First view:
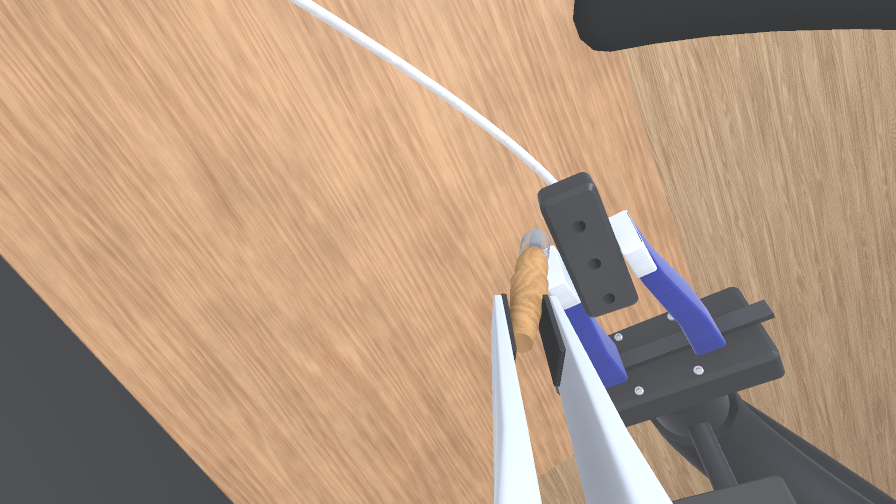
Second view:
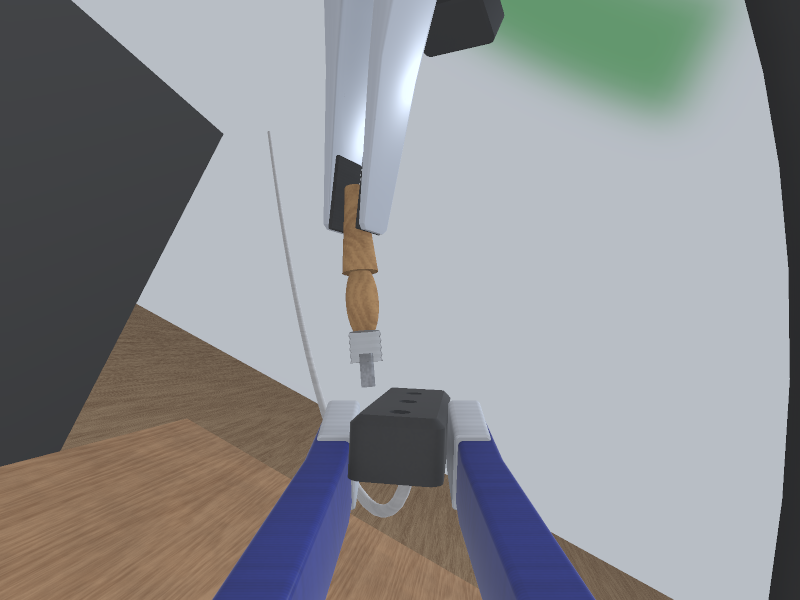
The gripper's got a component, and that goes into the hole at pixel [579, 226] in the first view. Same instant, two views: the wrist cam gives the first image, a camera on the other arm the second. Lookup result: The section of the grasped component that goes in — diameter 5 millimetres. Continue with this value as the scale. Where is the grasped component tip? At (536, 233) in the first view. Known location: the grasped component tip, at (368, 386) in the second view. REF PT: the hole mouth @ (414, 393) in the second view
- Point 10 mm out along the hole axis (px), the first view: (582, 237)
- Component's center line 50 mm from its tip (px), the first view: (527, 297)
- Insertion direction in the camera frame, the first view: [0.08, -0.47, 0.88]
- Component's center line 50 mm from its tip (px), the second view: (358, 250)
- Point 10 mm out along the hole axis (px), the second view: (415, 364)
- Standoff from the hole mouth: 0.8 mm
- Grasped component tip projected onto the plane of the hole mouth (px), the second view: (368, 389)
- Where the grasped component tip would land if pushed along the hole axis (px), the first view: (536, 232)

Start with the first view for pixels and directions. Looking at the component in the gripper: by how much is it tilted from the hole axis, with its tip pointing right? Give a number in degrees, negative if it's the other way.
+8

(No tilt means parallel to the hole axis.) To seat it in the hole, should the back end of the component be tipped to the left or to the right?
right

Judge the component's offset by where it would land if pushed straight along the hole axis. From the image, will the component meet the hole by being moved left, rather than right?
No

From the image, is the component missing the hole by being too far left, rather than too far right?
Yes

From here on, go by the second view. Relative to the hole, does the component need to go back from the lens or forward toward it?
Forward toward the lens, 7.0 mm.

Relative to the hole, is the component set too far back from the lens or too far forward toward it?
Too far back from the lens, 7.0 mm.
